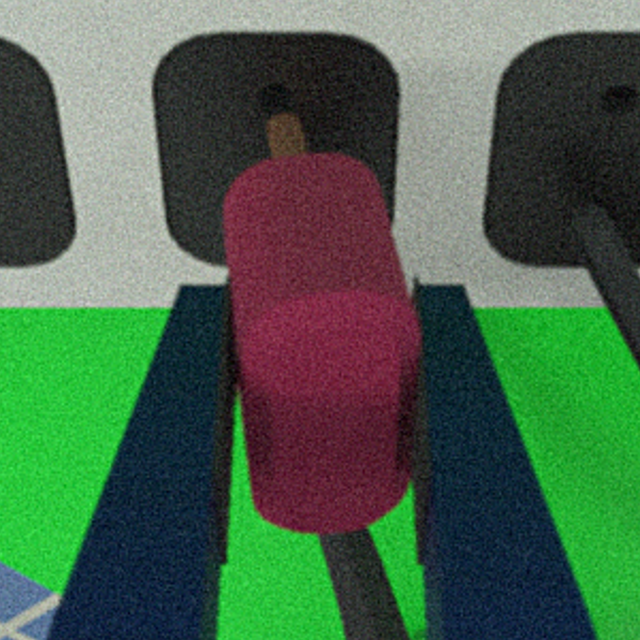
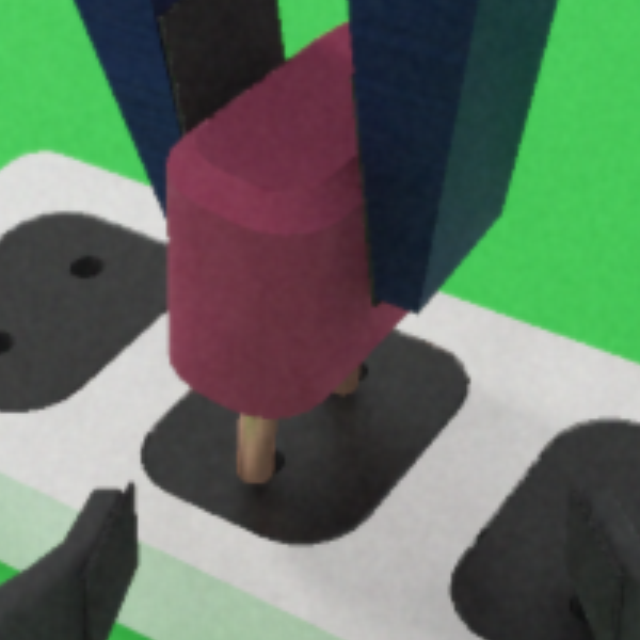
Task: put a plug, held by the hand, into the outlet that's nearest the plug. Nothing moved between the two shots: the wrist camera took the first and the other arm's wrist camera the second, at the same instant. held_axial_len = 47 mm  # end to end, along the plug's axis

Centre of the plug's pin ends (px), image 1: [285, 183]
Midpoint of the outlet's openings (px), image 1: [277, 159]
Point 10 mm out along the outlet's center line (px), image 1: [276, 207]
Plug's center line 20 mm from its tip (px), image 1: [304, 280]
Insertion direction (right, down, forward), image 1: [0.00, -0.69, 0.72]
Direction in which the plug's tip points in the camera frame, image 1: [-0.14, -0.66, 0.74]
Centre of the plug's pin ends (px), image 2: [298, 427]
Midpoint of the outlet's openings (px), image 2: [308, 415]
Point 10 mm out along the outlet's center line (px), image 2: [302, 354]
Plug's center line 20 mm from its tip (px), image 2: [311, 305]
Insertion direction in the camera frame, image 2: [0.04, 0.66, 0.75]
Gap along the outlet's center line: 1.1 mm
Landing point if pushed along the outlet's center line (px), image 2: [299, 434]
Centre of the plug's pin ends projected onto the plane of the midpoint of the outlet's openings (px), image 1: [285, 178]

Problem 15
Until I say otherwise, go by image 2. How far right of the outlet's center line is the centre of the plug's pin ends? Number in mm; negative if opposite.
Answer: -1.3

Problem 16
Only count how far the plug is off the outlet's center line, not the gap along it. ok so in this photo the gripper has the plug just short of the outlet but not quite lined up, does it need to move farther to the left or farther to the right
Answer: farther to the right

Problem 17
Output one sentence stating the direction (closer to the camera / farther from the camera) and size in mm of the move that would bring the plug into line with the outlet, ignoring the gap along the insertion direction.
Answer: Move it 3.2 mm farther from the camera.

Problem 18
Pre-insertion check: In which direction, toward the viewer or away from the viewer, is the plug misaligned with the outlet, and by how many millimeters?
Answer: Toward the viewer, 3.2 mm

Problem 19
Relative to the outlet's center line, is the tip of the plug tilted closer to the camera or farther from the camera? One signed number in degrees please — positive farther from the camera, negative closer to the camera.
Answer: 3

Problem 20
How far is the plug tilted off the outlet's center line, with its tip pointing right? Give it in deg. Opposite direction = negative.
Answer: -8

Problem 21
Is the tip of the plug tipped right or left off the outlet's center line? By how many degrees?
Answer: 8° left

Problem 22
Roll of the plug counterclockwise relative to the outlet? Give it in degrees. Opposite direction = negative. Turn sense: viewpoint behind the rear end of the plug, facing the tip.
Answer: 0

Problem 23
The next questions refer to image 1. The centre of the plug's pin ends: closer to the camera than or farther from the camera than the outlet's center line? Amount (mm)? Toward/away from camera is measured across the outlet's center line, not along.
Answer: 3.3 mm farther

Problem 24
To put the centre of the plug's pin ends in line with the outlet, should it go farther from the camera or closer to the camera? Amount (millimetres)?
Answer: 3.3 mm closer

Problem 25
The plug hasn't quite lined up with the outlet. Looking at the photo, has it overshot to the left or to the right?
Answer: It has overshot to the right.

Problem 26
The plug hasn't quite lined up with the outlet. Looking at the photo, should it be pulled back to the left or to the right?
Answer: It should be pulled back to the left.
